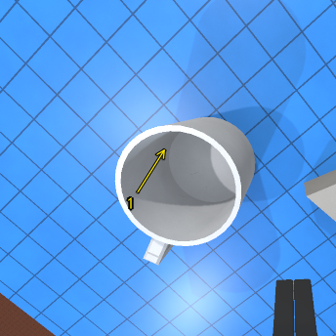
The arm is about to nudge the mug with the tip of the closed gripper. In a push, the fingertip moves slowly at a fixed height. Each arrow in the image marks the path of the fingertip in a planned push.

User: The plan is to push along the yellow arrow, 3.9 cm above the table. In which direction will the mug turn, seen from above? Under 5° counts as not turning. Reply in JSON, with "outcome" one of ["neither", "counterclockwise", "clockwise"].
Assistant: {"outcome": "clockwise"}
